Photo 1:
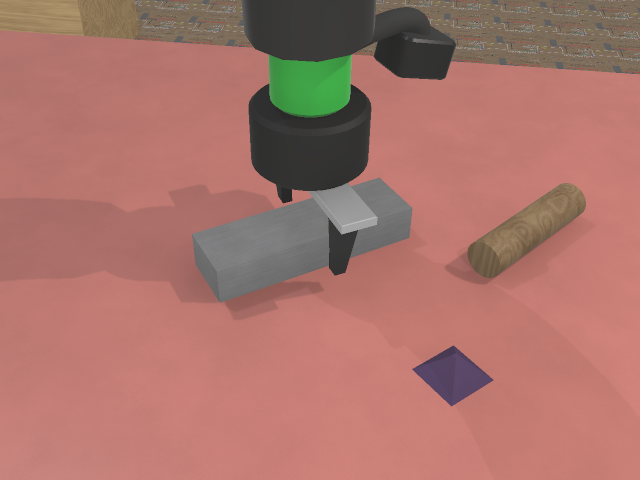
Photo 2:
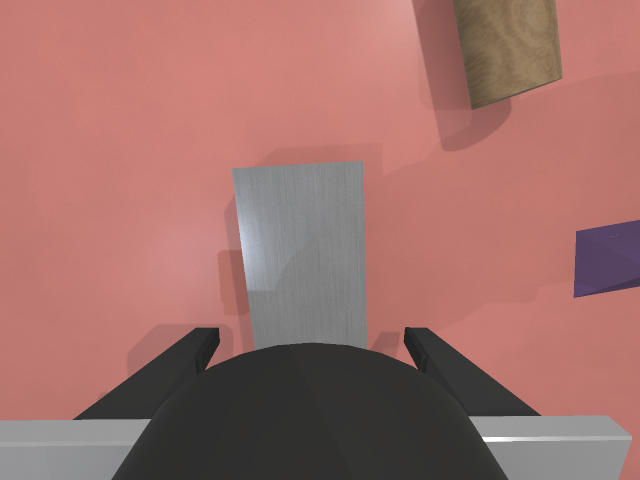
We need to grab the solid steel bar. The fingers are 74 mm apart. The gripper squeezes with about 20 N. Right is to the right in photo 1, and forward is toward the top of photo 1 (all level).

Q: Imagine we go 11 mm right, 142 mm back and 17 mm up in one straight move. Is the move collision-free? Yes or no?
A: No
